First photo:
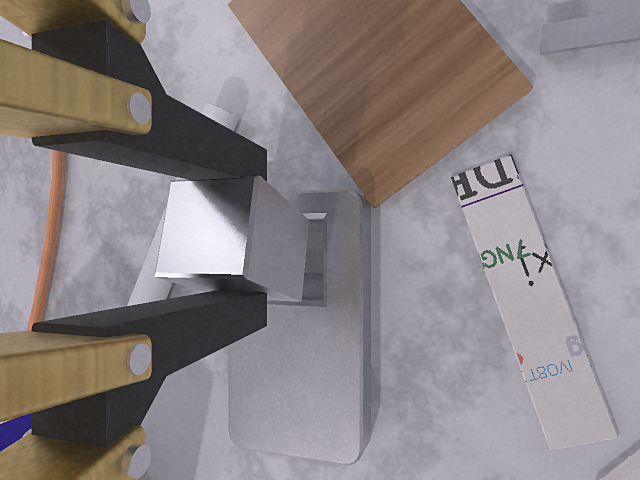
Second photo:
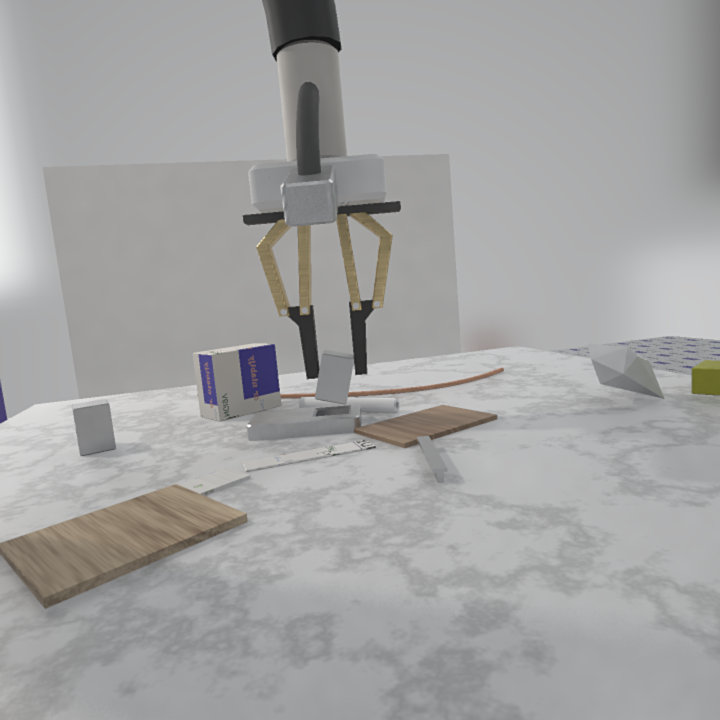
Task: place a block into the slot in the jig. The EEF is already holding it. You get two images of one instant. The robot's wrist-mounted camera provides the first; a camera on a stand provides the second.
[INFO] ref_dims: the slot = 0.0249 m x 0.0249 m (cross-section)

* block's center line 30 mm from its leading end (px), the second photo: (338,359)
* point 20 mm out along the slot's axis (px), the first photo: (253,261)

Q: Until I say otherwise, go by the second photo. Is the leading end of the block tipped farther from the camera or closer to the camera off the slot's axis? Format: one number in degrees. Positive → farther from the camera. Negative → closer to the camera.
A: 1.2

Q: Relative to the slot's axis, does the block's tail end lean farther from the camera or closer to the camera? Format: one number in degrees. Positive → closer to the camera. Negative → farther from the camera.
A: 1.2
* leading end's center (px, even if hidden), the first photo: (268,260)
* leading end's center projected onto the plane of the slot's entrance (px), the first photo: (280,259)
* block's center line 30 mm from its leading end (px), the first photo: (215,231)
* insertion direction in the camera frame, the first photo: [0.32, 0.00, 0.95]
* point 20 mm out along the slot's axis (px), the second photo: (329,384)

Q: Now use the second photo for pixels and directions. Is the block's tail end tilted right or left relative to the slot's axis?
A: right
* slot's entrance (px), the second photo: (332,410)
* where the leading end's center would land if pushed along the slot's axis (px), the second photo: (332,410)
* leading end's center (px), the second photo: (331,398)

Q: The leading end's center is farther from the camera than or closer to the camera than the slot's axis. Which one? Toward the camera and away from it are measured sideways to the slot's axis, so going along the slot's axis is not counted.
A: farther
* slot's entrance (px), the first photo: (283,259)
